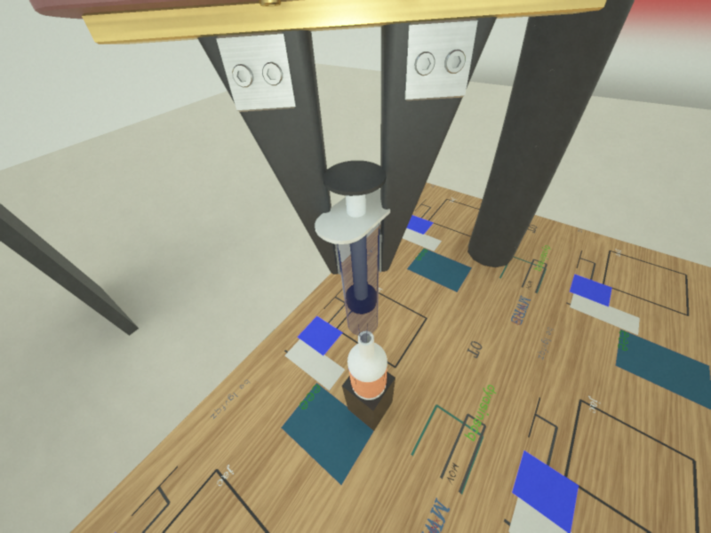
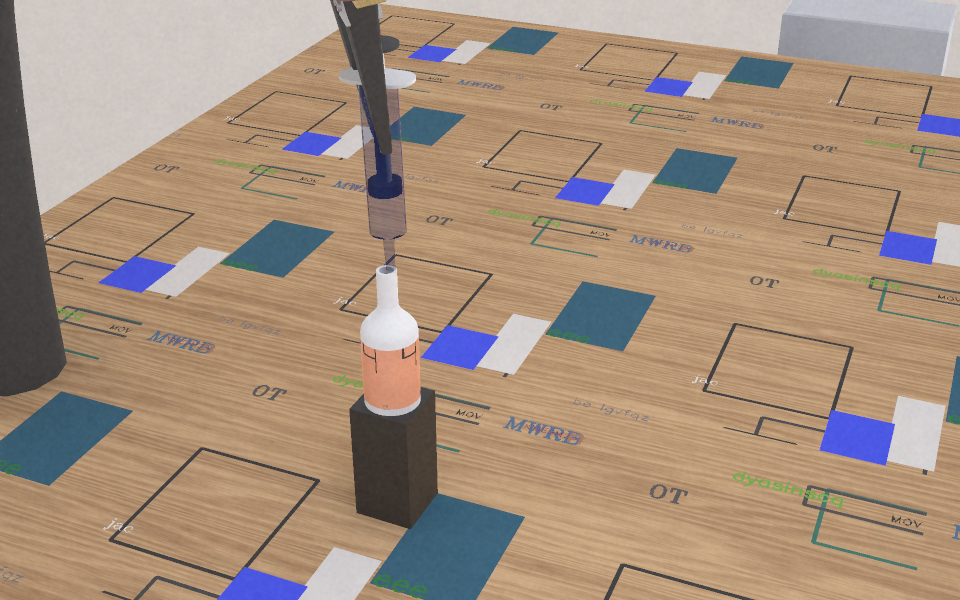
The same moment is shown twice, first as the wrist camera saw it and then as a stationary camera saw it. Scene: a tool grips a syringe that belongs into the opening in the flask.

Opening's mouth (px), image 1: [365, 338]
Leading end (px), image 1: [363, 340]
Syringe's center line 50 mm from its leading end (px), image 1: [360, 291]
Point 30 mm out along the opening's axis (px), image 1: [364, 312]
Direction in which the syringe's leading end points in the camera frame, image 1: [0.05, 0.69, 0.73]
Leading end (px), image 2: [390, 269]
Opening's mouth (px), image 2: [386, 270]
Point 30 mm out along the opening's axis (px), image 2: [383, 215]
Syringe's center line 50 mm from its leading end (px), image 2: [384, 175]
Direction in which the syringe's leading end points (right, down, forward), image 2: [0.02, 0.86, 0.50]
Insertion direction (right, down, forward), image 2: [0.00, 0.86, 0.51]
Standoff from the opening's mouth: 1.0 mm
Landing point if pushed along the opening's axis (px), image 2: [390, 271]
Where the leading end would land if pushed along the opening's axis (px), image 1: [363, 341]
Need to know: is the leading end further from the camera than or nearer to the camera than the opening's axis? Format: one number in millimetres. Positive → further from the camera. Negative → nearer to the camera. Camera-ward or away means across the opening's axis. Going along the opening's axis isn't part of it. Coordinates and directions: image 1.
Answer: -1.9
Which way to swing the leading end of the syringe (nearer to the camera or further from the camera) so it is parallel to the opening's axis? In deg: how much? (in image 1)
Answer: Further, 1 deg
